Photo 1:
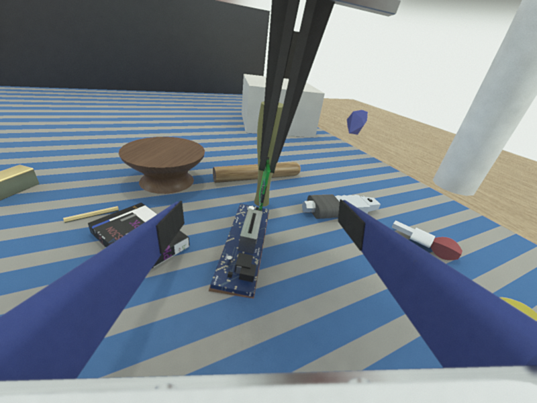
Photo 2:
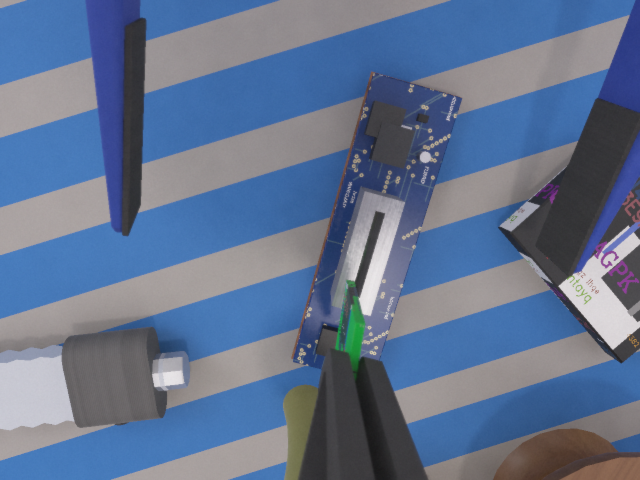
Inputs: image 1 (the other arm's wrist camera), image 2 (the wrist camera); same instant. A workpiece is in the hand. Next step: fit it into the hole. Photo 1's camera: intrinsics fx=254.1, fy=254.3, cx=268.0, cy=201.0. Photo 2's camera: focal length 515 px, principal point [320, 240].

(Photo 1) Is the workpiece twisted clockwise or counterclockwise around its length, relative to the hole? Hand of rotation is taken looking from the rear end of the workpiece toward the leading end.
Counterclockwise

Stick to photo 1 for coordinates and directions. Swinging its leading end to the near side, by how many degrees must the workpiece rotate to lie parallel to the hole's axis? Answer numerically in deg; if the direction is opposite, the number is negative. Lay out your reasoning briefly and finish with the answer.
If it were straight, the workpiece would be seen about 57° from end-on
It's seen about 57° from end-on
Its rear end leans 57 - 57 = 0°
Final answer: 0

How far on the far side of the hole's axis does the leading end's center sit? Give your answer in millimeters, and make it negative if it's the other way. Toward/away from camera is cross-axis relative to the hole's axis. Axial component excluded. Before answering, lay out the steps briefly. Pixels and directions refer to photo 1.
Photo 1: leading end at [260, 201], hole at [252, 222]
Photo 2: leading end at [343, 323], hole at [367, 255]
Let g be the gap along the axis, d the offset away from photo 1's camera, and s the offset to the right in photo 1
s ≈ 2.7 mm
In photo 1 it looks 17.1 mm out along the axis: 0.79 g + 0.61 d - 0.01 s = 17.1
In photo 2 it looks -13.0 mm across the axis (right is positive): -0.61 d - 0.8 s = -13.0
Solving: g = 8.0 mm, d = 17.8 mm
Final answer: +17.8

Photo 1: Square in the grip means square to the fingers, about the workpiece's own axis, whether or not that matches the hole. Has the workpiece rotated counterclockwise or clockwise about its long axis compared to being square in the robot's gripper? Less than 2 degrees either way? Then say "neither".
Counterclockwise

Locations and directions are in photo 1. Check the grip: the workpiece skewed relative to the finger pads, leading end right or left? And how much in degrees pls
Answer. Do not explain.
0 degrees
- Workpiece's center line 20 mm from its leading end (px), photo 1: [265, 178]
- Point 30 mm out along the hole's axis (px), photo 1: [259, 187]
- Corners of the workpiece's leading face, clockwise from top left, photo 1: [259, 193], [261, 193], [261, 210], [258, 210]
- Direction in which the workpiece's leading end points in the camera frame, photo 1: [-0.19, 0.83, 0.53]
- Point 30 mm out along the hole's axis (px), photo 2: [380, 286]
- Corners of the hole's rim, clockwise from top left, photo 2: [375, 210], [385, 213], [360, 297], [350, 295]
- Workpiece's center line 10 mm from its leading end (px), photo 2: [345, 337]
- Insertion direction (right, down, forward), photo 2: [0.00, -0.20, 0.98]
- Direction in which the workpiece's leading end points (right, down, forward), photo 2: [0.00, -0.20, 0.98]
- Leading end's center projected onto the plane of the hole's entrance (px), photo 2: [341, 313]
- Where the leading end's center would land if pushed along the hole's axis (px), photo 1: [258, 209]

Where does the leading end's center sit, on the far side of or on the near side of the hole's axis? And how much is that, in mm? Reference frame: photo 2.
Far side, 14.5 mm

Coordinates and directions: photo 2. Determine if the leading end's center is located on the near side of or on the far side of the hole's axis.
Far side
